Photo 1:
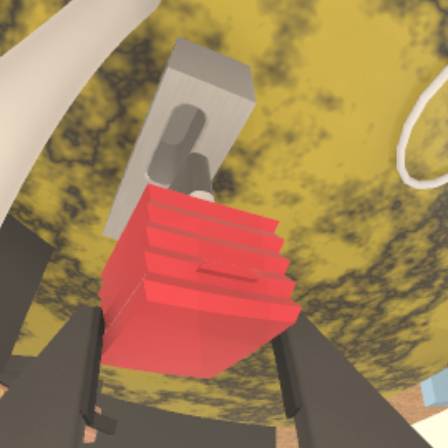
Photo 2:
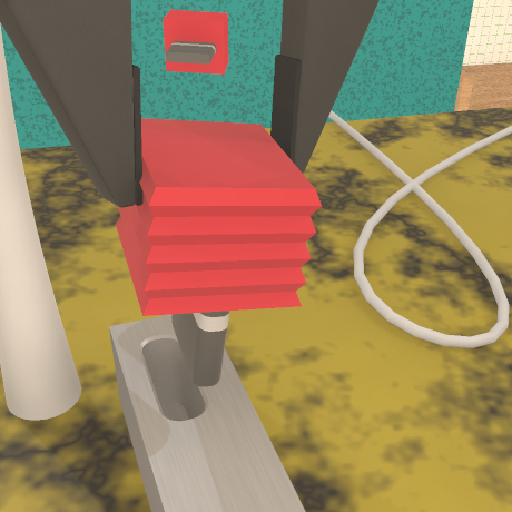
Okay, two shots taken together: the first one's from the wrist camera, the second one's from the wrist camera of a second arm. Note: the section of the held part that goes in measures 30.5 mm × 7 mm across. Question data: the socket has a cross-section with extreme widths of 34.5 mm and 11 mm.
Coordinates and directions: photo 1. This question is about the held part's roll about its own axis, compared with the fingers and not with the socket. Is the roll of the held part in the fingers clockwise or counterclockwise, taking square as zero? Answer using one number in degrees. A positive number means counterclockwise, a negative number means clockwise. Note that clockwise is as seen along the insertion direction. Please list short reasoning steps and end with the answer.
Across its tip, its midline runs from (170,183) to (189,189)
Square in the fingers, that would run from (169,186) to (190,186)
So it's rolled about 22° clockwise
Answer: -22
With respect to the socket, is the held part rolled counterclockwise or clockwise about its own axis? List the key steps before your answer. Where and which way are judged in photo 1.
Across its tip, its midline runs from (170,183) to (189,189)
Matched to the socket, that would run from (170,183) to (190,188)
So it's rolled about 2° clockwise
Answer: Clockwise
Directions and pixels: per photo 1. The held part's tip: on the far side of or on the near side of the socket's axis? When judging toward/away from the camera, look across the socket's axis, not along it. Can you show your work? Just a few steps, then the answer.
Photo 1: tip at (180,186), socket at (174,149)
Photo 2: tip at (194,350), socket at (172,374)
Let g be the gap along the axis, d the offset away from photo 1's camera, and s the offset to the right in photo 1
s ≈ 3.9 mm
In photo 1 it looks 11.3 mm out along the axis: 0.59 g + 0.81 d - 0.02 s = 11.3
In photo 2 it looks 5.5 mm out along the axis: 0.75 g - 0.6 d + 0.27 s = 5.5
Solving: g = 10.8 mm, d = 6.1 mm
Answer: Far side
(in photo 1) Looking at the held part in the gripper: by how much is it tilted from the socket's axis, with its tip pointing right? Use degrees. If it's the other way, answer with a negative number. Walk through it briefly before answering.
Tip at (180,186)
50 mm back along its center line: (185,331)
If it were straight, that would be at (158,326)
The difference has a component of 28.4 px right
At about 4.31 px/mm, that's 28.4 / 4.31 = 6.6 mm
Its tail end leans asin(6.6 / 50) = 8° that way, so its tip points left
Answer: -8
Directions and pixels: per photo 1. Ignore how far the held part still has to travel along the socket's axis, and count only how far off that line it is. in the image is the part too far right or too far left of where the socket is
too far right
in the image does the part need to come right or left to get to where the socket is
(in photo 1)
left
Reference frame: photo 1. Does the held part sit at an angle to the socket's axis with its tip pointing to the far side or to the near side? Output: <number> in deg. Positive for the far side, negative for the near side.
-1
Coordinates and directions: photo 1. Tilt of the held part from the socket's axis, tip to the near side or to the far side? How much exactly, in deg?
Near side, 1 degree
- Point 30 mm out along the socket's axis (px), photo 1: (162,212)
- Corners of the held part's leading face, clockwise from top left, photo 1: (189,150), (209,156), (172,216), (154,212)
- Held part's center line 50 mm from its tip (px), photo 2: (213,171)
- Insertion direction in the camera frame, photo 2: [-0.05, 0.81, 0.58]
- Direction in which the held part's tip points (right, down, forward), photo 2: [-0.17, 0.84, 0.52]
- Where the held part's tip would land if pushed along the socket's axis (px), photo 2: (196,382)
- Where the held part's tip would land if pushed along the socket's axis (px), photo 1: (183,165)
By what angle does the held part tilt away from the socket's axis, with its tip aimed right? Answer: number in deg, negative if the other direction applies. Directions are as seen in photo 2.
-7
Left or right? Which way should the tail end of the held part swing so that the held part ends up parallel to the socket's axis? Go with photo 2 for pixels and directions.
Left
